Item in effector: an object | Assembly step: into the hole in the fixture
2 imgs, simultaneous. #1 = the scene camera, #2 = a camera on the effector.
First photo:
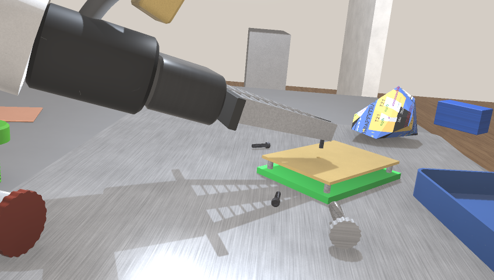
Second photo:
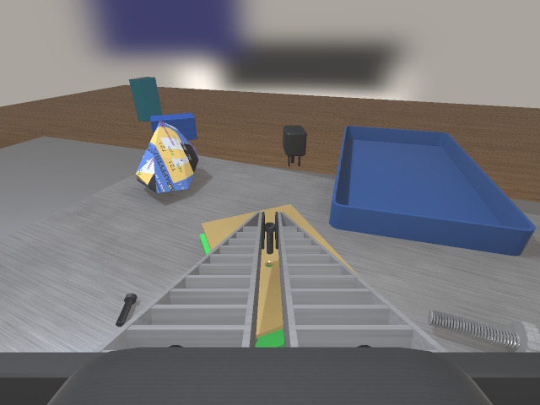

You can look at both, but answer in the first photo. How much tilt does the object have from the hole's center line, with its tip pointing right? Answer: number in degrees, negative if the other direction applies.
-2
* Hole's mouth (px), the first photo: x=319, y=157
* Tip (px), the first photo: x=320, y=147
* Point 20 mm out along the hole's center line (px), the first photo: x=322, y=135
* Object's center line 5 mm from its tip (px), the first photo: x=321, y=142
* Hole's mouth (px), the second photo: x=269, y=264
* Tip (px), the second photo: x=269, y=252
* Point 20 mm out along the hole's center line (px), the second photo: x=269, y=237
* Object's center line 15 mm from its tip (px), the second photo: x=269, y=230
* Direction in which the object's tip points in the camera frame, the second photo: [0.00, 0.88, 0.47]
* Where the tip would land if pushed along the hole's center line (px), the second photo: x=269, y=263
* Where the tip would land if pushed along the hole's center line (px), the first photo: x=319, y=157
